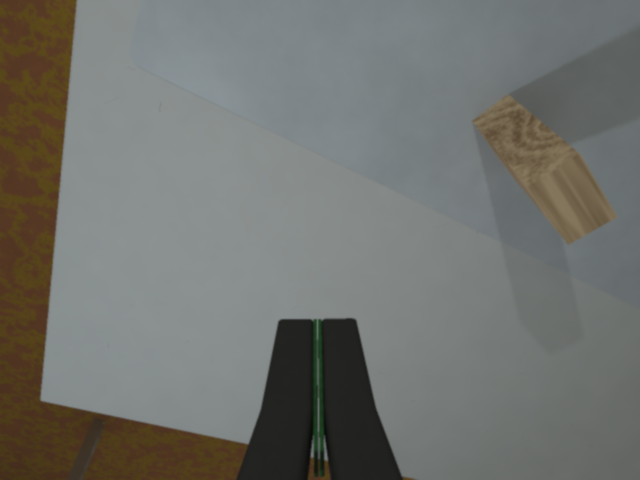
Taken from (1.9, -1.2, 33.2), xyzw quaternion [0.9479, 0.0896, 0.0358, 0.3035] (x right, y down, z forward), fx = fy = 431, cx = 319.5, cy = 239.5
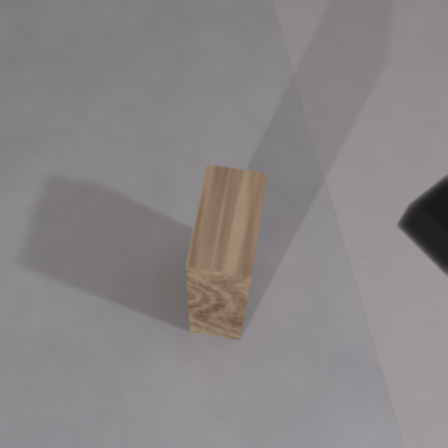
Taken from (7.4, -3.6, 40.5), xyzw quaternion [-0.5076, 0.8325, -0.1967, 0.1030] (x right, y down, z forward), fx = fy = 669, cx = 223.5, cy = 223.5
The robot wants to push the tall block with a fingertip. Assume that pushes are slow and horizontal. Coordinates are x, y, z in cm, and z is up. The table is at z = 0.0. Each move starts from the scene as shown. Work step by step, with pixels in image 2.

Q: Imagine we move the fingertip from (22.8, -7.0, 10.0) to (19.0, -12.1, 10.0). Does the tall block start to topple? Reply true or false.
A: Center of mass: (224, 260)
Path: (126, 211) to (249, 230)
The push is 10.0 cm up, and the edge of the base is 1.6 cm past the center of mass.
Tipping takes table friction over about 0.2, and most tables have more.
Answer: true

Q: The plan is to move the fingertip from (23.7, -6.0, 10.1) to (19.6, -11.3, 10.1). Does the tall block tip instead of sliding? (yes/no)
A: Center of mass: (224, 260)
Path: (100, 204) to (230, 225)
The push is 10.1 cm up, and the edge of the base is 1.6 cm past the center of mass.
Tipping takes table friction over about 0.2, and most tables have more.
Answer: yes
